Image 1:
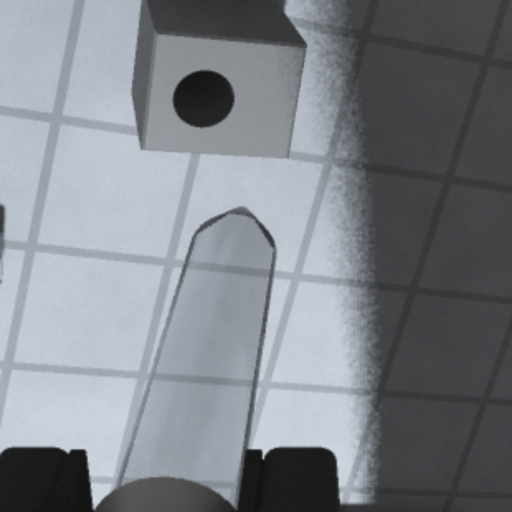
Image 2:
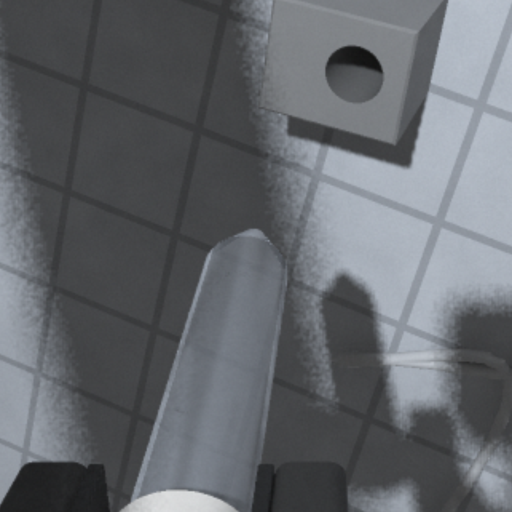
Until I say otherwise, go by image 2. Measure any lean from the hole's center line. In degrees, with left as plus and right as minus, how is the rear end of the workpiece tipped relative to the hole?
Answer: -15°
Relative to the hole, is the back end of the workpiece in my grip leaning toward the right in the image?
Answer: Yes
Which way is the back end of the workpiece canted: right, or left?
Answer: It's canted right.
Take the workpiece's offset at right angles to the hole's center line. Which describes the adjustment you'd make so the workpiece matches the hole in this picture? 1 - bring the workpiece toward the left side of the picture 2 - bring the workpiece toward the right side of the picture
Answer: 1
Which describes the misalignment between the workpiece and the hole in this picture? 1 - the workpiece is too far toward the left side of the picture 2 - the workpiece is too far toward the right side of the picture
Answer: 2
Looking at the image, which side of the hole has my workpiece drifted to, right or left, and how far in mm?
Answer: Right, 2 mm
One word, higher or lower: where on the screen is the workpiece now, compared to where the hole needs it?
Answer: lower
